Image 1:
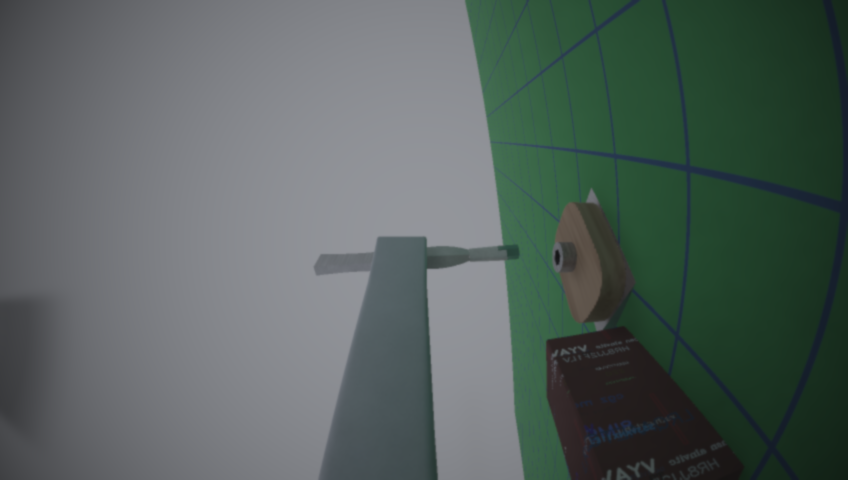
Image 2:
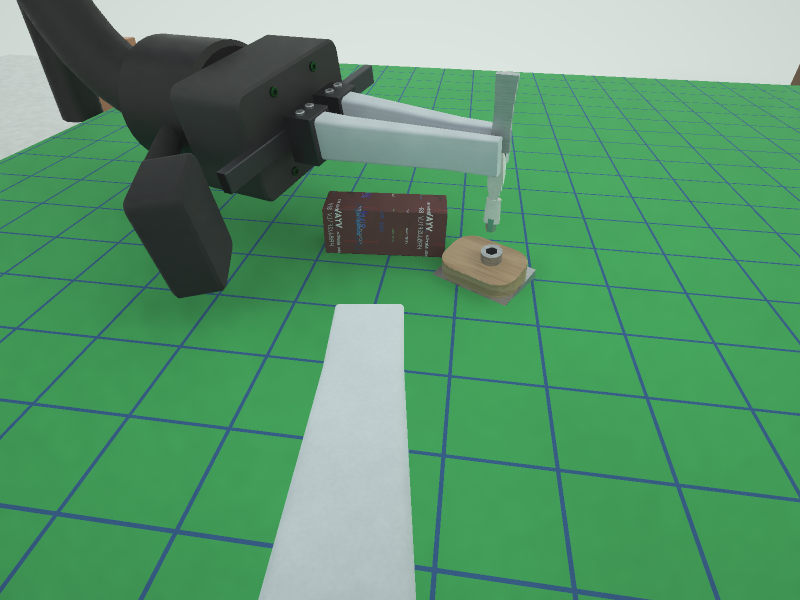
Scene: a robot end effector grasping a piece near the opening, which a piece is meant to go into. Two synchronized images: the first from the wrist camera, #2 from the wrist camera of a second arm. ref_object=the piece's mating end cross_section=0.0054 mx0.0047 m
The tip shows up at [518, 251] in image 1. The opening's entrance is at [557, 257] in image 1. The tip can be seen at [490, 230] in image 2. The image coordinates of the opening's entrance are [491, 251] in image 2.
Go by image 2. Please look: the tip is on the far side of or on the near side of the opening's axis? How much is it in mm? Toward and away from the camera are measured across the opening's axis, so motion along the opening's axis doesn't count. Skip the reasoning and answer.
2.8 mm to the near side
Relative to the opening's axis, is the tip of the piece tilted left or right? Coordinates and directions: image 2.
Left
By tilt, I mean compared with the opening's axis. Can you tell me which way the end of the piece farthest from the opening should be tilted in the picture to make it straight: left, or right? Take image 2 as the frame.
Left
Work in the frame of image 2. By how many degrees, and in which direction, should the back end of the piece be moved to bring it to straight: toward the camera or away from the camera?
5°, toward the camera
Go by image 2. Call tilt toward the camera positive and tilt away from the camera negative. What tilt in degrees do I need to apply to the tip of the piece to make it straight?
-5°
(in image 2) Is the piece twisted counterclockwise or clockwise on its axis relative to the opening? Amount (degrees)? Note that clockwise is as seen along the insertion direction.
19° counterclockwise
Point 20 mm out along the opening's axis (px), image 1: [507, 258]
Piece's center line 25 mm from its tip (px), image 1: [450, 256]
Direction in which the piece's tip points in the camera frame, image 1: [0.99, -0.07, -0.09]
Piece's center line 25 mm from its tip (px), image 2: [495, 185]
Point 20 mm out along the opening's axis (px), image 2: [492, 220]
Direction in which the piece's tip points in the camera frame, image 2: [0.02, 0.76, 0.65]
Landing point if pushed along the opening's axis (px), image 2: [489, 254]
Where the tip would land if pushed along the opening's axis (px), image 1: [559, 251]
